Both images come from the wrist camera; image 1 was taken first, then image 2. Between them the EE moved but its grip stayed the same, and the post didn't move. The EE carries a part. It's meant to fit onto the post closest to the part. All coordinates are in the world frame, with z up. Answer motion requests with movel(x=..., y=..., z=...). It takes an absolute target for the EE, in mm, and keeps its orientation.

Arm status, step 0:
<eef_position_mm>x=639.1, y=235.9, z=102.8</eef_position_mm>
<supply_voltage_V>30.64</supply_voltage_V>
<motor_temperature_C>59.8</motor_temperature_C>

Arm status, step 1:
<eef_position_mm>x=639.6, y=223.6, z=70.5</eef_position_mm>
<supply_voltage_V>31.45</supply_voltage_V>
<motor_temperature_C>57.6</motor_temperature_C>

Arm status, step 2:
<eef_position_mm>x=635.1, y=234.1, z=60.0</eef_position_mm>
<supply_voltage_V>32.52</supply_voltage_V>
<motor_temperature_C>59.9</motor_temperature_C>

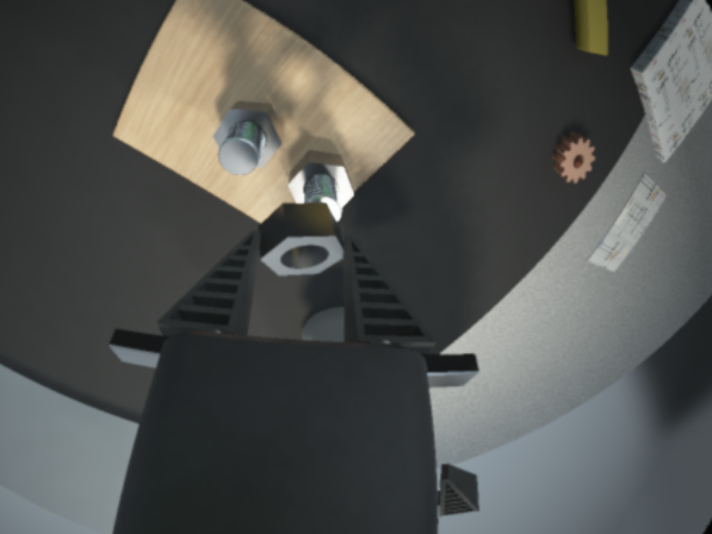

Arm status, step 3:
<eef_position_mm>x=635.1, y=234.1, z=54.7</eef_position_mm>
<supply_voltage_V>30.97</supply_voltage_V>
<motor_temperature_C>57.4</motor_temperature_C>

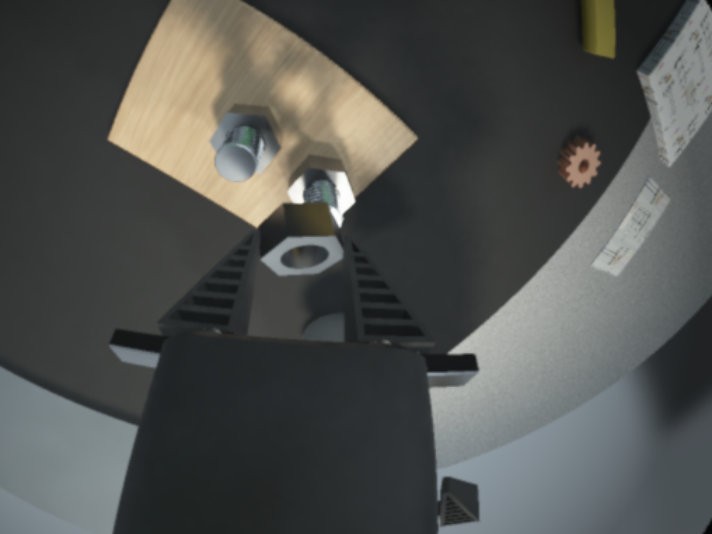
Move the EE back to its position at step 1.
movel(x=639.6, y=223.6, z=70.5)
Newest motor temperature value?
57.4 C
